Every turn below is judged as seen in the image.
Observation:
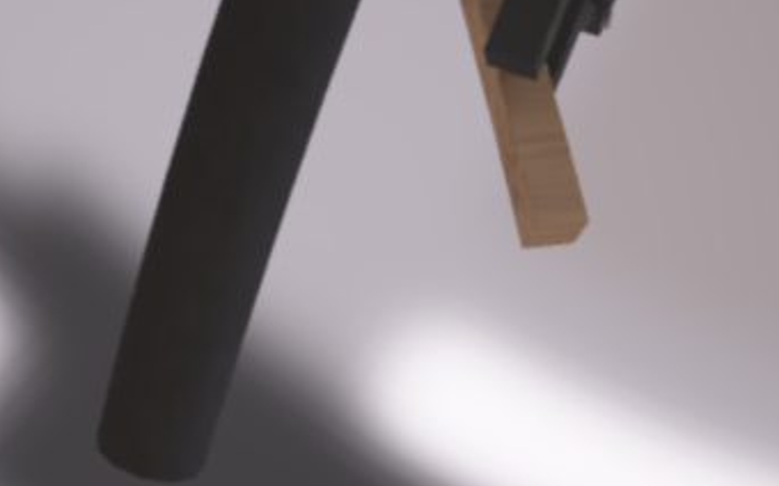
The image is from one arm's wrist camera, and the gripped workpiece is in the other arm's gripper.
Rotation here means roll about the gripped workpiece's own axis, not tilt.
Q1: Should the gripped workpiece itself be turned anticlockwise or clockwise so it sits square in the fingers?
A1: anticlockwise

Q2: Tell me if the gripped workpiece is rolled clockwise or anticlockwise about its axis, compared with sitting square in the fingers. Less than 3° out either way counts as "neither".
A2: clockwise
